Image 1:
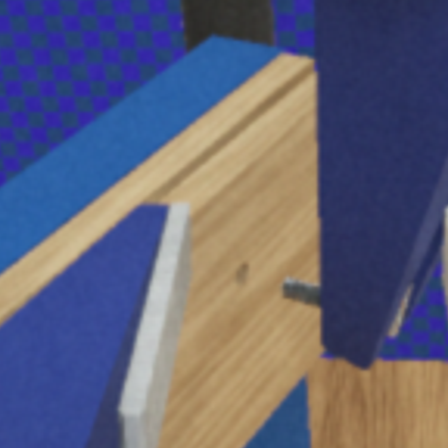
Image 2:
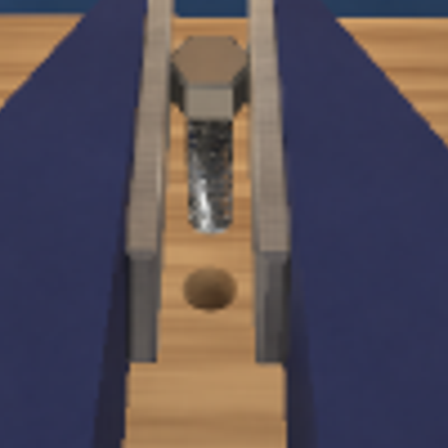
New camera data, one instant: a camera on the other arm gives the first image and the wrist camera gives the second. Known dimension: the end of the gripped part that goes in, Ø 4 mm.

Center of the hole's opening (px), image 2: [209, 288]
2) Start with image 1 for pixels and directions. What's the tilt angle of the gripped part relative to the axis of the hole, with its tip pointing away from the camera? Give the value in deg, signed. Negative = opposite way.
0
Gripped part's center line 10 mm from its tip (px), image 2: [210, 136]
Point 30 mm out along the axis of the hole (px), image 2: [210, 39]
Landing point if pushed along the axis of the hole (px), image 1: [242, 275]
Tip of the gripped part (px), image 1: [285, 287]
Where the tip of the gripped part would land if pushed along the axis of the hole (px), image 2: [210, 288]
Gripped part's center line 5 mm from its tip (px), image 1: [309, 294]
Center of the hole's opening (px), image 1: [242, 275]
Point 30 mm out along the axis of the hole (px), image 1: [389, 315]
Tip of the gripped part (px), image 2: [210, 218]
